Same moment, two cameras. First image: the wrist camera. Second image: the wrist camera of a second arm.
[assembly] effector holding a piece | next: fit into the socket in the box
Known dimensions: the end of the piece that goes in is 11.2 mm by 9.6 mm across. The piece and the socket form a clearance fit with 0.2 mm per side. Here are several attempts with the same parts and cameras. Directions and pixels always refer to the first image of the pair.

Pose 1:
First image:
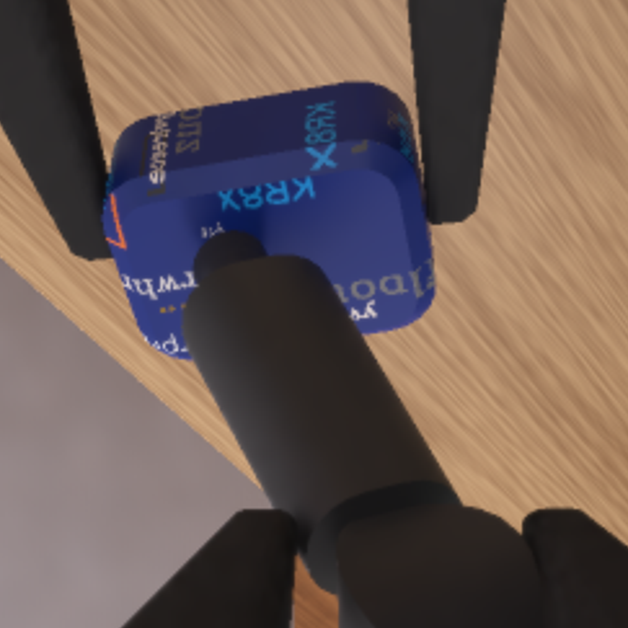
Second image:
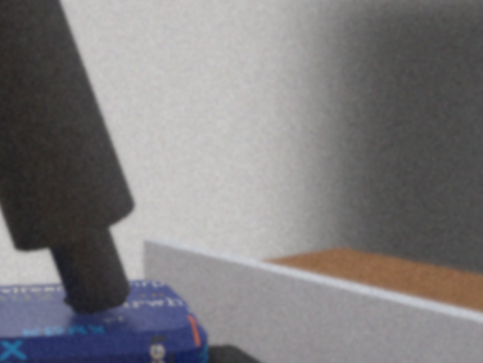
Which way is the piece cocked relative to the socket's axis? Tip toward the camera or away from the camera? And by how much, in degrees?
away, 7.1°

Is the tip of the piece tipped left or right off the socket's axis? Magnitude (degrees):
left, 18.0°

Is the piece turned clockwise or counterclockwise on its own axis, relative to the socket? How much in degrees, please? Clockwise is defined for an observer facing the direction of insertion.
clockwise, 10.0°
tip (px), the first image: (228, 262)
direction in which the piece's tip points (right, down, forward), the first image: [-0.33, -0.60, 0.73]

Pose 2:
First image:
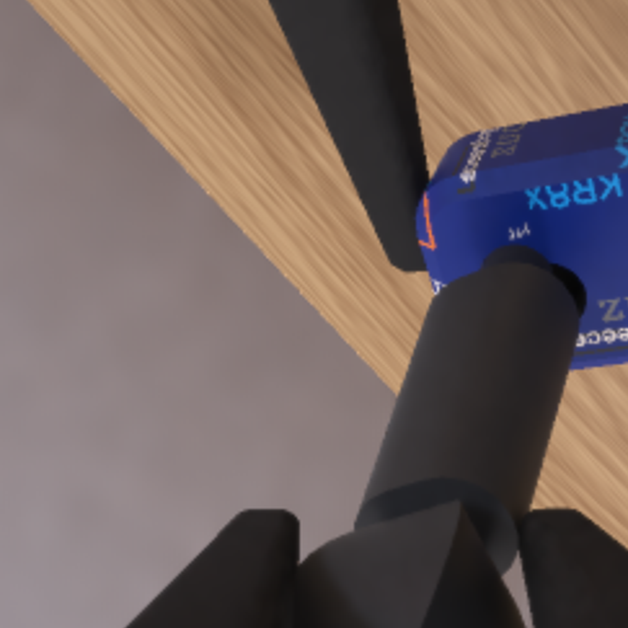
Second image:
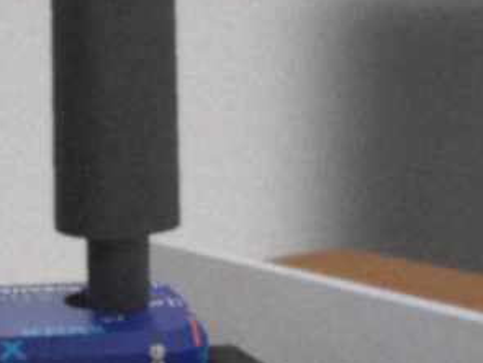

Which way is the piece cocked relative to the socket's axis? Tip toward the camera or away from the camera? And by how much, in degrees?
away, 0.6°

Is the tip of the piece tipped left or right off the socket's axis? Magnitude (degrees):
left, 1.3°

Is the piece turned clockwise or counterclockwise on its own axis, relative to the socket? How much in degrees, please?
counterclockwise, 11.0°
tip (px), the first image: (517, 276)
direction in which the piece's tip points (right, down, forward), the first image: [0.23, -0.57, 0.79]

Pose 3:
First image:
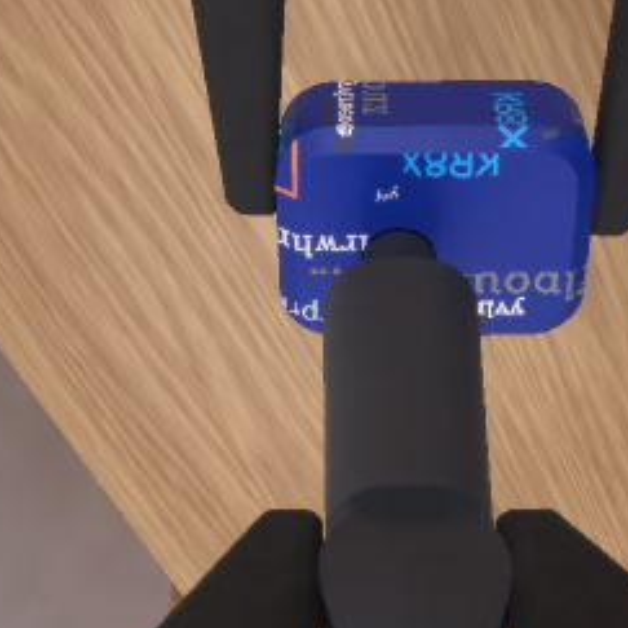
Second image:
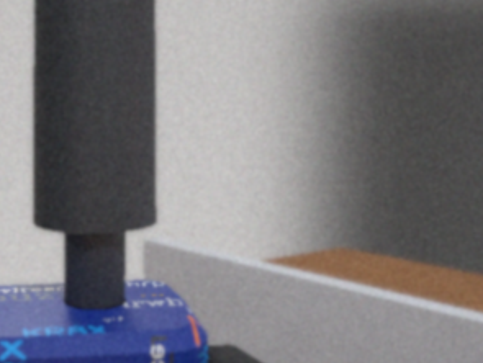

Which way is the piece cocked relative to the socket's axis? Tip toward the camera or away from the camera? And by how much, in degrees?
0.0°

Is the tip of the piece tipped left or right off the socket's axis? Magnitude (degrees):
0.0°

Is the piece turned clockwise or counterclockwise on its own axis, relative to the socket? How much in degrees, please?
0.0°
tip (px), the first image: (398, 263)
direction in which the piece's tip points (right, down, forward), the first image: [0.01, -0.61, 0.80]

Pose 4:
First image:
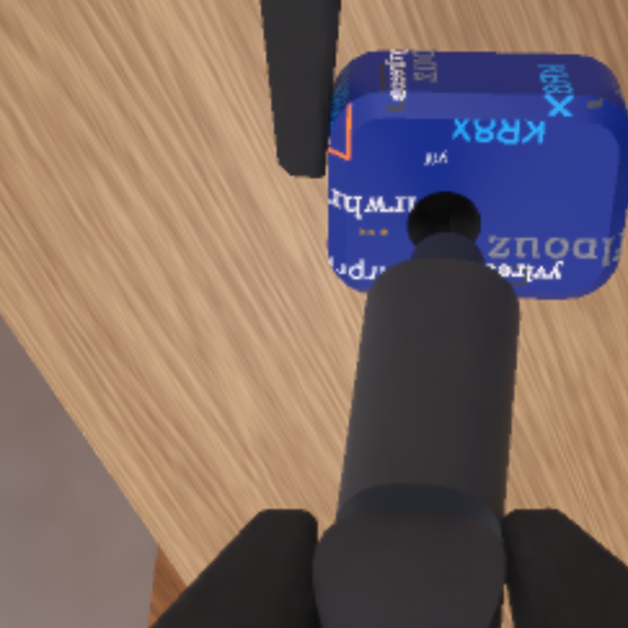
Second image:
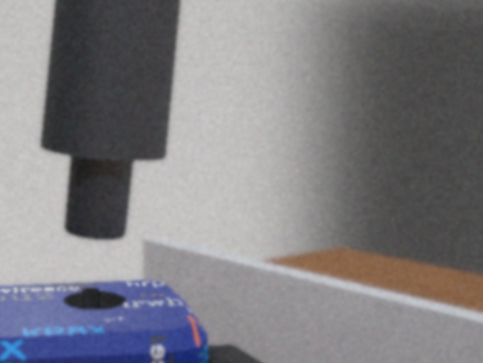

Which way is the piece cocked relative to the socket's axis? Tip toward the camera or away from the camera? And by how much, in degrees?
away, 0.7°

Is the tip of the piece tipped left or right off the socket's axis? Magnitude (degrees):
right, 5.5°

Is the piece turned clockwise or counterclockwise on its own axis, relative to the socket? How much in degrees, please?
counterclockwise, 1.6°
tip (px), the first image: (447, 264)
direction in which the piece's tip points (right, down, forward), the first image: [0.10, -0.60, 0.79]
